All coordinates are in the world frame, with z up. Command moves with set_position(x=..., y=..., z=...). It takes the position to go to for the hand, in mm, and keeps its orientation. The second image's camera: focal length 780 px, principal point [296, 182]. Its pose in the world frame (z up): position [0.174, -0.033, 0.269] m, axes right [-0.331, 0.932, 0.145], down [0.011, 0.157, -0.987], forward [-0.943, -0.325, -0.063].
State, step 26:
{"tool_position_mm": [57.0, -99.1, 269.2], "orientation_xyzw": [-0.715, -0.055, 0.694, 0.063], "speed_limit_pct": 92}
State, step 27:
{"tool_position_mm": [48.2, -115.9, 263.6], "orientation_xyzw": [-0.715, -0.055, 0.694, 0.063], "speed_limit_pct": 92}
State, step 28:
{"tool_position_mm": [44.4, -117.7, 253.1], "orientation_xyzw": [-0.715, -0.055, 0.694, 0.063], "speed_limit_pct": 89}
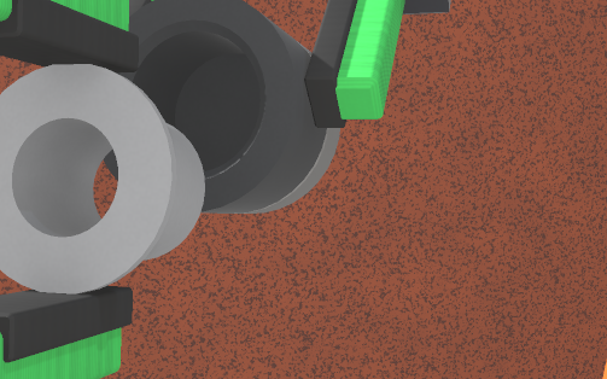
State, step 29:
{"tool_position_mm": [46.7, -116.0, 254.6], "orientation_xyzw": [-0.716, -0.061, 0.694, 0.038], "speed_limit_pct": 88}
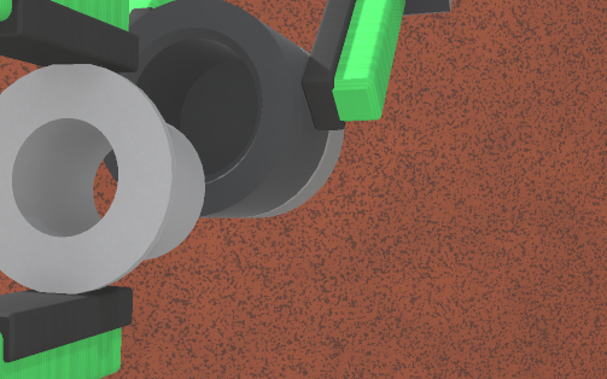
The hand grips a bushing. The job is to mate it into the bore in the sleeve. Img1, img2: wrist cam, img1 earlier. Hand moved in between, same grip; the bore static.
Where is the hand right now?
[46.7, -116.0, 254.6]
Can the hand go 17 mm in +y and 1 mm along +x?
set_position(x=47.7, y=-99.0, z=254.6)
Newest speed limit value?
88%
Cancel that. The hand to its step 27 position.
set_position(x=48.2, y=-115.9, z=263.6)
